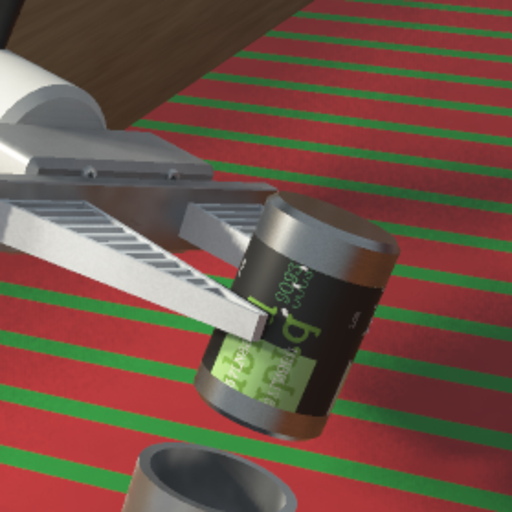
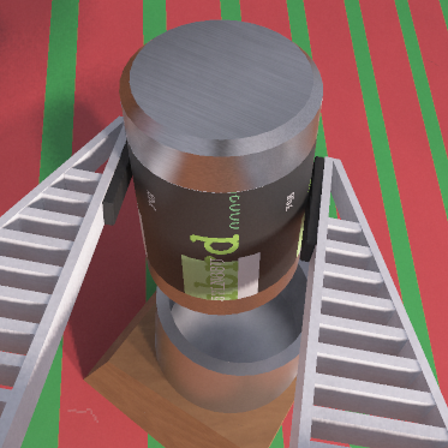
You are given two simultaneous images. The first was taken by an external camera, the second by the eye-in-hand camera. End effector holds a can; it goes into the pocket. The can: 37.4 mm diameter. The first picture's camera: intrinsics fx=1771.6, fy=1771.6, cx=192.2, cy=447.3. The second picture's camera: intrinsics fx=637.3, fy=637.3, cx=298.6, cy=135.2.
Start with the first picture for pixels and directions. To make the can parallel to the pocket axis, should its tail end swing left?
Yes

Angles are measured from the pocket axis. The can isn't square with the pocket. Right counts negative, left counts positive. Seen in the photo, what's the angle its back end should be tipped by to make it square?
4.1°

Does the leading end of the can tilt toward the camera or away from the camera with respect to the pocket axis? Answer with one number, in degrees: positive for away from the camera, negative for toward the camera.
-4.0

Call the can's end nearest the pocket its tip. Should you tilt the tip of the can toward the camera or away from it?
away

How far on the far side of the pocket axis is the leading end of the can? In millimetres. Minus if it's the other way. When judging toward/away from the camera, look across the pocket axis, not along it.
5
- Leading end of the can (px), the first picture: (255, 412)
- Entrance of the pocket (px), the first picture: (218, 480)
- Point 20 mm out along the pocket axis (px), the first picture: (239, 414)
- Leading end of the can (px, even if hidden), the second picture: (224, 250)
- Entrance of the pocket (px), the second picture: (241, 293)
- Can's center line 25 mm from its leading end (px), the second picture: (223, 185)
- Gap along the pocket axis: 20 mm
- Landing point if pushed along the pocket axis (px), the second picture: (217, 289)
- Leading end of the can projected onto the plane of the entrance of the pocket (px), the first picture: (233, 477)

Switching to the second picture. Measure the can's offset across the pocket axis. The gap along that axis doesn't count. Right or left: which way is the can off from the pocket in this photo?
It's off to the left.
